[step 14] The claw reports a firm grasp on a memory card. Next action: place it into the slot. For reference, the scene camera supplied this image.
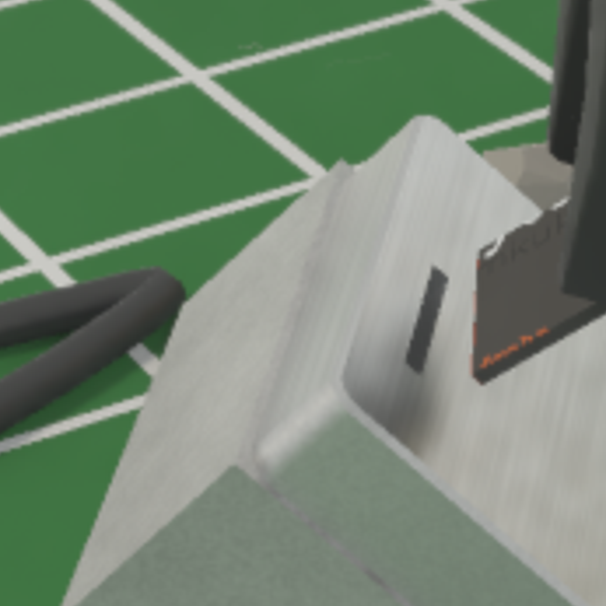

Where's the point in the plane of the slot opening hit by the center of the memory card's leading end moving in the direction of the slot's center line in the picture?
(452, 341)
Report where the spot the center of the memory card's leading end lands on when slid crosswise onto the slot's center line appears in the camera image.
(453, 295)
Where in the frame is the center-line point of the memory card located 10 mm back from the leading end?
(545, 278)
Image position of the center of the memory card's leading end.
(478, 317)
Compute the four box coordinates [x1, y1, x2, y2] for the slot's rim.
[404, 263, 449, 376]
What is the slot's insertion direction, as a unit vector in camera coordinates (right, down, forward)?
[-0.71, 0.63, 0.32]
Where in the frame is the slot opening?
(427, 319)
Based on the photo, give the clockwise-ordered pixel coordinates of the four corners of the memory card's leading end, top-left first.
(476, 251), (487, 262), (480, 386), (469, 375)
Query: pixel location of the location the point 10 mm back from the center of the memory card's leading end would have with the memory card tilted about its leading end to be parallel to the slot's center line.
(535, 267)
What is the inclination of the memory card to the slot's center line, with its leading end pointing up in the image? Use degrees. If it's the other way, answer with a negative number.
+11
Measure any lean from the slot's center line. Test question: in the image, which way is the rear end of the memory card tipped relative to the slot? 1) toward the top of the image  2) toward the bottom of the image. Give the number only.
2
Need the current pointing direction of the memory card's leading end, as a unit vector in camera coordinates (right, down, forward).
[-0.83, 0.49, 0.29]
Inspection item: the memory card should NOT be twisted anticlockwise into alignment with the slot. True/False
True
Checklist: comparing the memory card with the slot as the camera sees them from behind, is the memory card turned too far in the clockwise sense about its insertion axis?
No
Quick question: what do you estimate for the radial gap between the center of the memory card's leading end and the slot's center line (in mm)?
4.1
